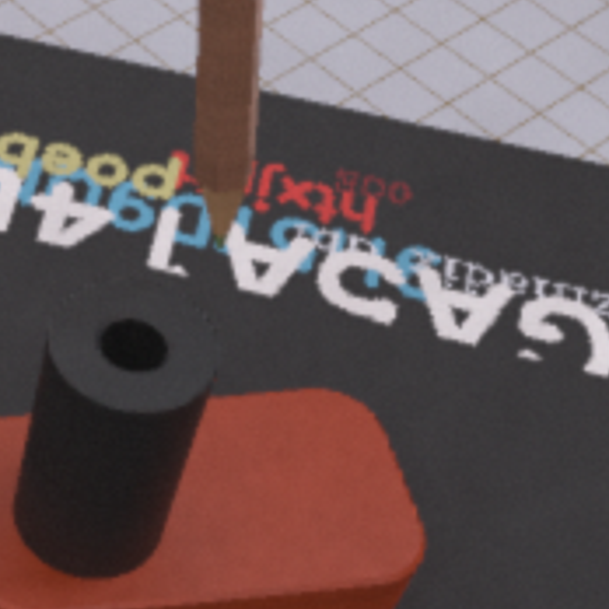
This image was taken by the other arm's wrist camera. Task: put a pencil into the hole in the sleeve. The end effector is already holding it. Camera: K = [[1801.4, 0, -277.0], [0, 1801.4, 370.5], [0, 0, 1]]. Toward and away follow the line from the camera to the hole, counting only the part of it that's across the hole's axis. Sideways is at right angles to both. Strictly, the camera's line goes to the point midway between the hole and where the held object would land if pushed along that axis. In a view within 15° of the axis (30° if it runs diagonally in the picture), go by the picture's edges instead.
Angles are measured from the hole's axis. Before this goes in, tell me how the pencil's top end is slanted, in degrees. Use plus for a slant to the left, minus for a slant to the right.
+10°
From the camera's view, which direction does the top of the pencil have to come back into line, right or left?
Right
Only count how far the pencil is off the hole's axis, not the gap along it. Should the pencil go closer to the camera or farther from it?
Closer
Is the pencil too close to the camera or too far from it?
Too far
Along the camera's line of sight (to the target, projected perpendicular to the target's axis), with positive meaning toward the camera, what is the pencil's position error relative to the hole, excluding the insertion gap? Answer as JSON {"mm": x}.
{"mm": -21.4}
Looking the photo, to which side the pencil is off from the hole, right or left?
Right
